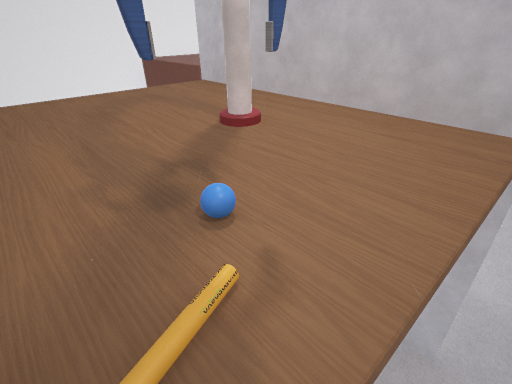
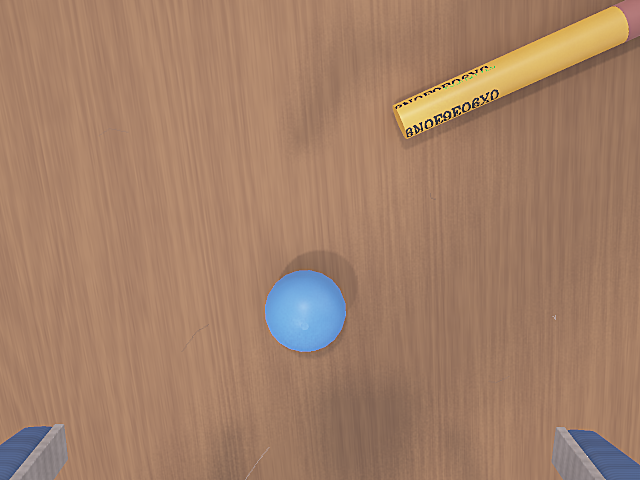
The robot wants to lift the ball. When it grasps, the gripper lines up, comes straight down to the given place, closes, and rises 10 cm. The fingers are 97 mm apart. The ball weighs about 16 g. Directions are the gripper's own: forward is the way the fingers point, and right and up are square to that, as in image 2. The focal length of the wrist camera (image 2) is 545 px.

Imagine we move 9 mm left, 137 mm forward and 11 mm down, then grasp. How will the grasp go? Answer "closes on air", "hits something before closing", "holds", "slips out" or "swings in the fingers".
slips out

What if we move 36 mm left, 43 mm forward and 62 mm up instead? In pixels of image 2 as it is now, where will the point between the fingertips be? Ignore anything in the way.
(171, 120)

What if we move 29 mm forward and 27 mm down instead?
(310, 467)

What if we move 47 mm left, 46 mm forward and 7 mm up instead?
(144, 319)

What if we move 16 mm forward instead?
(311, 401)
